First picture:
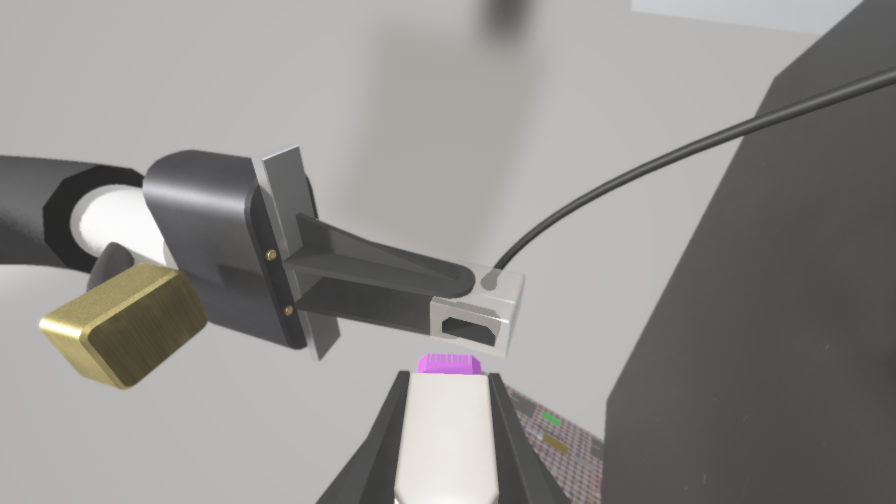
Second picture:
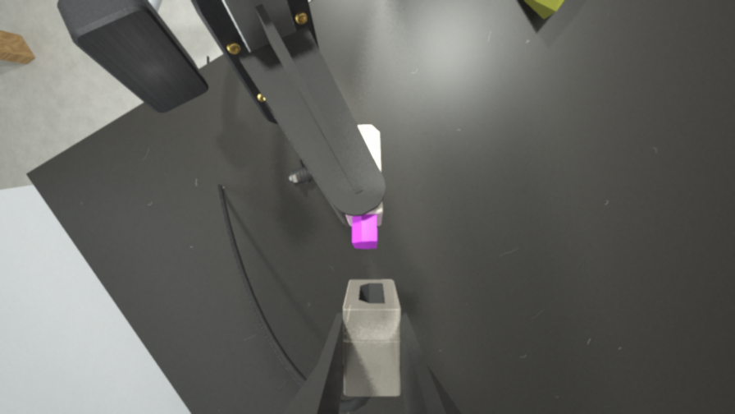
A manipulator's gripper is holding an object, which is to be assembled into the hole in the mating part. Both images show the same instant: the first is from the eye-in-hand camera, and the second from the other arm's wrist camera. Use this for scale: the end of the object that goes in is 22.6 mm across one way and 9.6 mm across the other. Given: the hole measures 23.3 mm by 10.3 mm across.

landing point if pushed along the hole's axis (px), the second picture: (365, 293)
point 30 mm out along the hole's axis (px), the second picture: (371, 221)
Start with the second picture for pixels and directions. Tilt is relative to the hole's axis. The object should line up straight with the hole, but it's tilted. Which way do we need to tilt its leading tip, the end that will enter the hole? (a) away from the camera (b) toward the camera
a
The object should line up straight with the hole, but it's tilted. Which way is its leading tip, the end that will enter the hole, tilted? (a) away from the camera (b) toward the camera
b
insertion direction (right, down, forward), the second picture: [0.01, 1.00, 0.07]
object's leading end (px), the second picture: (365, 245)
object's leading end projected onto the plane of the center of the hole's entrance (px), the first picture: (466, 325)
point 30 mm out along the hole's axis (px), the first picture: (442, 390)
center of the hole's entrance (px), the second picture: (371, 292)
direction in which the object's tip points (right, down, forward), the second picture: [0.02, 0.97, -0.26]
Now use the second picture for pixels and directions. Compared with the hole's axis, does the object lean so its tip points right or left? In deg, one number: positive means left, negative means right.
-1
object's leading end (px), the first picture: (449, 362)
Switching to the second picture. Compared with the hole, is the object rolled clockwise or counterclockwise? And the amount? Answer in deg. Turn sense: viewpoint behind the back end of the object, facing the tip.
0°
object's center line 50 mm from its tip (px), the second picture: (362, 136)
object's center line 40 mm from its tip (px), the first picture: (446, 480)
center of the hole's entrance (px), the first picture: (468, 330)
